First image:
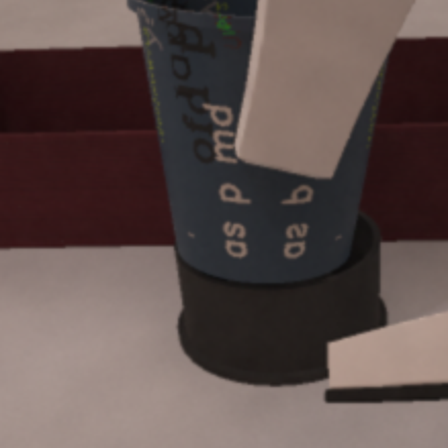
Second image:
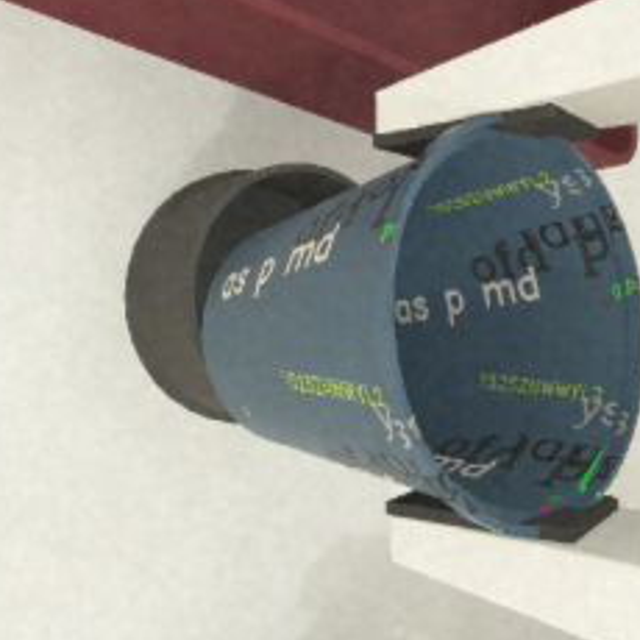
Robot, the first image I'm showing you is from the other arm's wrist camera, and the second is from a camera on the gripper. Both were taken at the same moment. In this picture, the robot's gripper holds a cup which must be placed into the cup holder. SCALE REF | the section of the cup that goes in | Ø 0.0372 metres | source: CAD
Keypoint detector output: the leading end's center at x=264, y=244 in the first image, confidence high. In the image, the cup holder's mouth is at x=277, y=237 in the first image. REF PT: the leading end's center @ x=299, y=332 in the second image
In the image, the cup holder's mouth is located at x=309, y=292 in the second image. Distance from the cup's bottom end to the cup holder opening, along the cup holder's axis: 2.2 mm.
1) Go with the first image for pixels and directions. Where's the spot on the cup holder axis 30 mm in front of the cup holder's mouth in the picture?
x=269, y=105

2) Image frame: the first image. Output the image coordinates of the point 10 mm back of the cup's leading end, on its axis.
x=265, y=200

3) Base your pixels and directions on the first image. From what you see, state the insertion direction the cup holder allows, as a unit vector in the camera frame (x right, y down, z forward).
[0.04, 0.81, 0.58]

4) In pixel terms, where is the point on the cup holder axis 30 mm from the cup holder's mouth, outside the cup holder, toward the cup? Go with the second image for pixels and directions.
x=419, y=285

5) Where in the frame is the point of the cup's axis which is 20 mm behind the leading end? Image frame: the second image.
x=377, y=327

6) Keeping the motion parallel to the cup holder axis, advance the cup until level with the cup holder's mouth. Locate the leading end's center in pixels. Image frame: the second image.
x=292, y=332

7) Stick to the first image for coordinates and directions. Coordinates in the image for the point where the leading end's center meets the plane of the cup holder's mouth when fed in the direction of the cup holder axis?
x=265, y=253

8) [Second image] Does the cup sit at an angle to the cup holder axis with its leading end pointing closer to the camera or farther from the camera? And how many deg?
5° closer

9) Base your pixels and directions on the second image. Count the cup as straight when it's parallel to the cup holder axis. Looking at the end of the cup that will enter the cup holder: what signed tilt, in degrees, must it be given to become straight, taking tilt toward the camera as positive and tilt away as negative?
-5°

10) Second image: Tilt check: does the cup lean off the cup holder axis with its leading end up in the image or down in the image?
Down

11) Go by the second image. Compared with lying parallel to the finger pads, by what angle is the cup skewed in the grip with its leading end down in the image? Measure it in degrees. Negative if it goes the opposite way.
+3

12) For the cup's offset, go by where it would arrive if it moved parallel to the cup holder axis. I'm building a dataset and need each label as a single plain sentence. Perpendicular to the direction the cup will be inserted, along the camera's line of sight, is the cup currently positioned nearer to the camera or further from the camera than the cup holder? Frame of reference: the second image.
It is positioned nearer to the camera.

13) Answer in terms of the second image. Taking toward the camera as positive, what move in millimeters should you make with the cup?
-4 mm

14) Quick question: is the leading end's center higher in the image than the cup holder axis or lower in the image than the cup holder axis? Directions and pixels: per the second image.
Lower

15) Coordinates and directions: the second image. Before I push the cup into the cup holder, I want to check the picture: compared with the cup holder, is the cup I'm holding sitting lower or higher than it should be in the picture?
lower

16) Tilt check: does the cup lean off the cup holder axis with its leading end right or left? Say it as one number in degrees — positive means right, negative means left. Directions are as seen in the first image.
-5

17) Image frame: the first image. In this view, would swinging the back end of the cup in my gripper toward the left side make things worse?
No
